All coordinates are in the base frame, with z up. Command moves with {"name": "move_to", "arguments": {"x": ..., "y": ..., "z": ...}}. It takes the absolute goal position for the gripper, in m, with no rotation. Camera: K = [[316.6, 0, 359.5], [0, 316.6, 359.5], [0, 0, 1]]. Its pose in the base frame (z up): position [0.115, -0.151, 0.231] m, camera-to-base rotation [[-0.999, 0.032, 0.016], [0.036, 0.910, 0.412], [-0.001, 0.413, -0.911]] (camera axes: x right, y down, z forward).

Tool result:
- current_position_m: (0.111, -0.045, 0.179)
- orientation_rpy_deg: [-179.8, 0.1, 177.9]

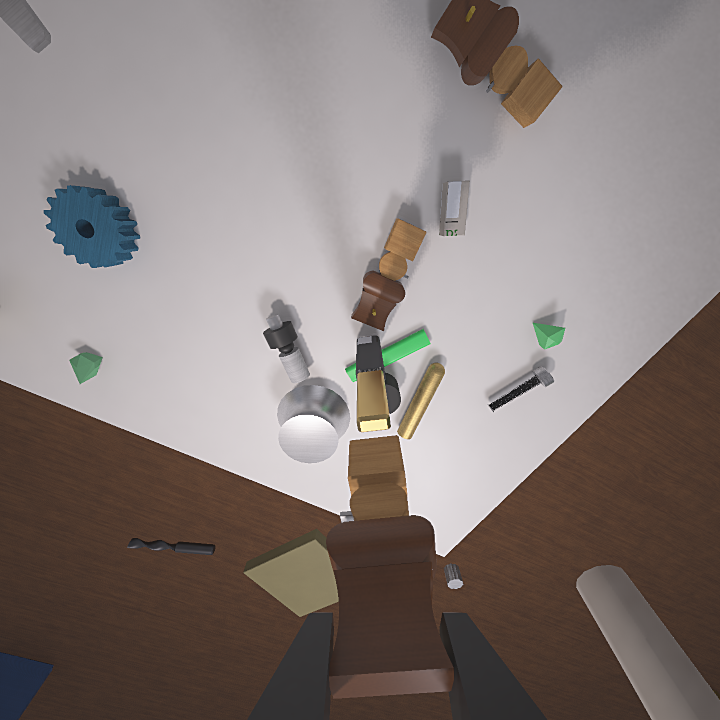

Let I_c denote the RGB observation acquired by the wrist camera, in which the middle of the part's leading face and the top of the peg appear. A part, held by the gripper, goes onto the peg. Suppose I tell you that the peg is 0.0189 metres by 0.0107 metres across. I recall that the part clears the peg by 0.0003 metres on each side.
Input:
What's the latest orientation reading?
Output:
[-179.8, 0.1, 177.9]
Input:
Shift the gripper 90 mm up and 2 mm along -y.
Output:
{"name": "move_to", "arguments": {"x": 0.111, "y": -0.047, "z": 0.269}}
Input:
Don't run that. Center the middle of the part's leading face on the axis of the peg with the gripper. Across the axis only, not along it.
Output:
{"name": "move_to", "arguments": {"x": 0.111, "y": -0.045, "z": 0.179}}
